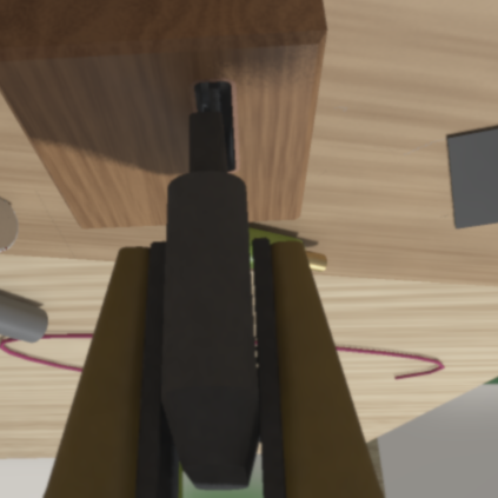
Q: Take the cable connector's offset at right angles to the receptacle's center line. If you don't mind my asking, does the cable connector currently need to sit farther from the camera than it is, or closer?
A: closer
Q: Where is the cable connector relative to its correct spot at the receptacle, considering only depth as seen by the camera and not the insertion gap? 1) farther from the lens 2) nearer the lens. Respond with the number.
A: 1
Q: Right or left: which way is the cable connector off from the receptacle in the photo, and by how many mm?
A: Left, 1 mm
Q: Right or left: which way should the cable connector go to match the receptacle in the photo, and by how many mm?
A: Right, 1 mm
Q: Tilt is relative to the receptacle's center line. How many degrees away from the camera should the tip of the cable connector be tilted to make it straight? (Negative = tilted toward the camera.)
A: -4°
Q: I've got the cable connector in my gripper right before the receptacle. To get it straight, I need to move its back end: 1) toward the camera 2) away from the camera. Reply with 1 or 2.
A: 2
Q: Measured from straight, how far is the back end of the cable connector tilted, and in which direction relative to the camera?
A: 4°, toward the camera
